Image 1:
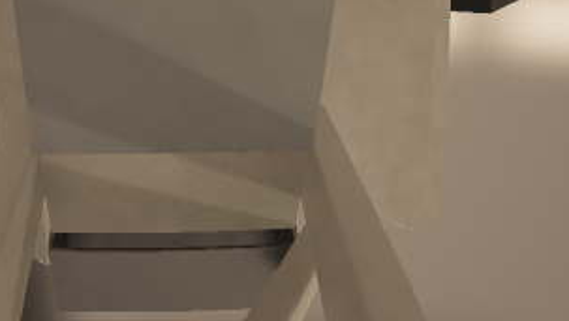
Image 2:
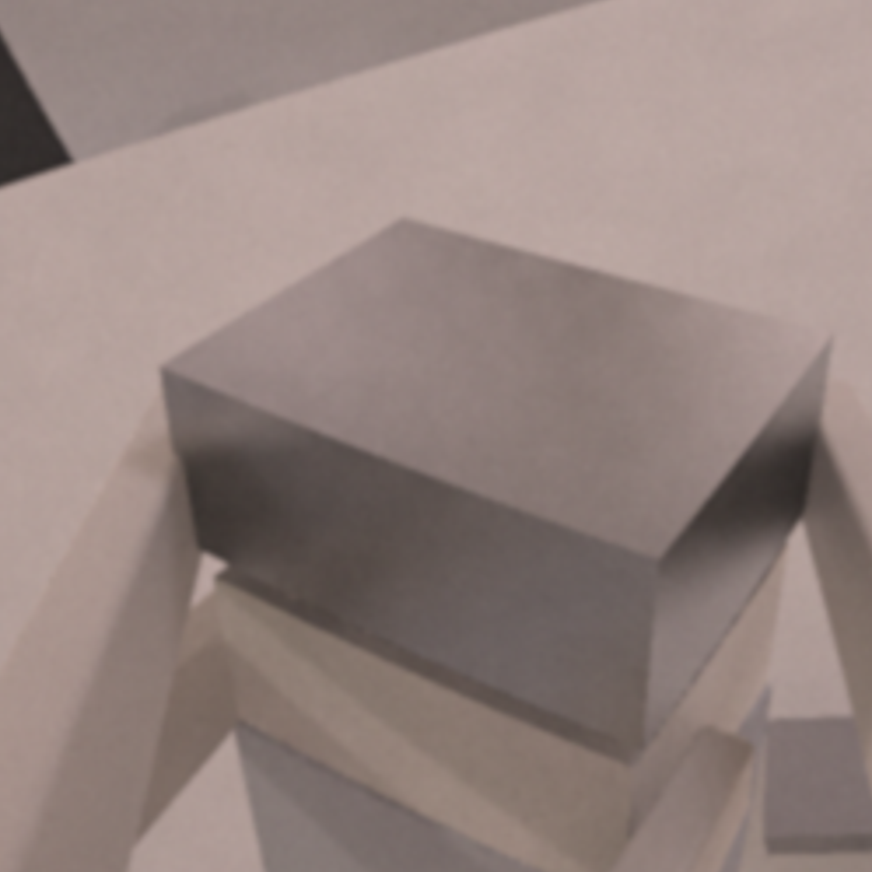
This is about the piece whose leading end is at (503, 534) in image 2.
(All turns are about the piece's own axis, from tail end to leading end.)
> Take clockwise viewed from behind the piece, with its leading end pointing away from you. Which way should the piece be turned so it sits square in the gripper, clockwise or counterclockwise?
counterclockwise

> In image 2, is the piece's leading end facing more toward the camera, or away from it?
away
